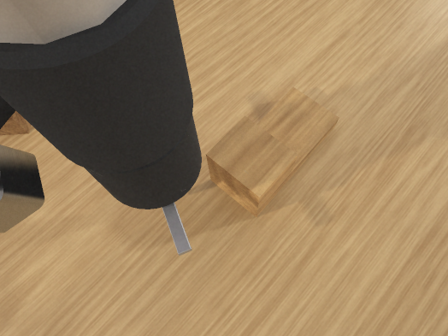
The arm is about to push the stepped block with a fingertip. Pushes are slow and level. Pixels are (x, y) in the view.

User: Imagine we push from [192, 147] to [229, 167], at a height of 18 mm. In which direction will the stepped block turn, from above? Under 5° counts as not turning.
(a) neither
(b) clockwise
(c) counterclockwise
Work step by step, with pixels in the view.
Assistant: In the view, it goes mostly right.
The center of mass is at [265, 154].
The push's line passes below the center of mass.
Pushing right, below the center of mass, turns it counterclockwise.
Answer: c
